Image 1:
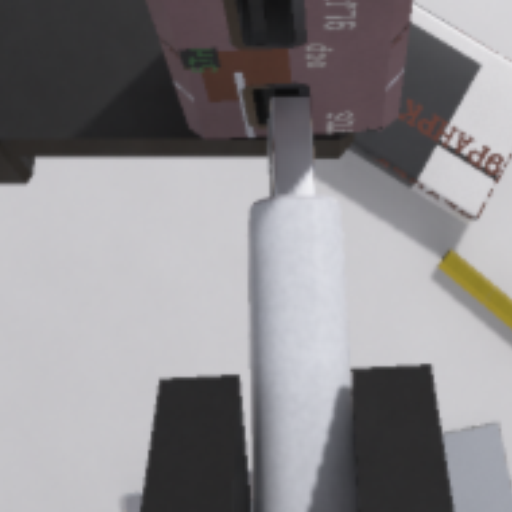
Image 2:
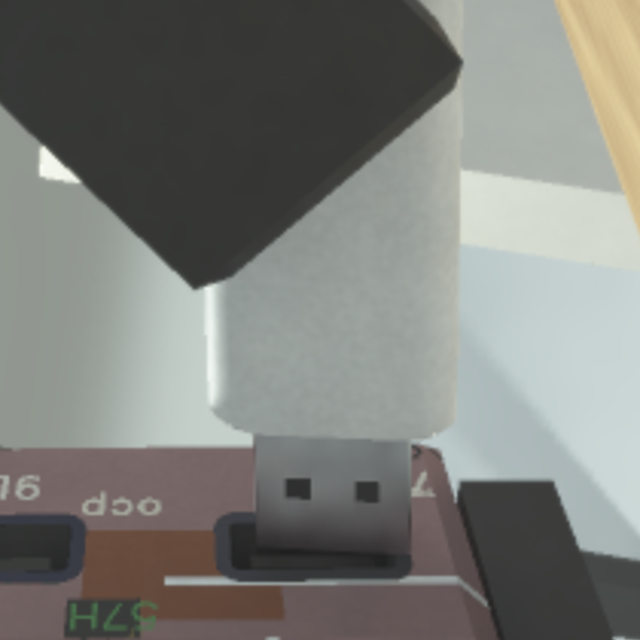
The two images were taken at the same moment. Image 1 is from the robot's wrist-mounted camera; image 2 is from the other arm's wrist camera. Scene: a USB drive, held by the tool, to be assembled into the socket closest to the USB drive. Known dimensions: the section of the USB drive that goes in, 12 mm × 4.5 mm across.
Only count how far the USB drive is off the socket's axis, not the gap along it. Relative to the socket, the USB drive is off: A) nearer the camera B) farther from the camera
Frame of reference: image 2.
B
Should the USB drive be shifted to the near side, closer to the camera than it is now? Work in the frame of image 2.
Yes
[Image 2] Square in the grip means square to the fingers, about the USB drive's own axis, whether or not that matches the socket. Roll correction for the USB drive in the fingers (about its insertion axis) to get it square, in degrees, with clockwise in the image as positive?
-6°
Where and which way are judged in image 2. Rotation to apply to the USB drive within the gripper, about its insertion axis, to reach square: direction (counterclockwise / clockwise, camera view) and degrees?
counterclockwise, 6°
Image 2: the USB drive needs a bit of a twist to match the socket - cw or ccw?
ccw
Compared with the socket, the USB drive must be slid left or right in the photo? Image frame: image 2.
Left
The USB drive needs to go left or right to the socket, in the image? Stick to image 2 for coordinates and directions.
Left
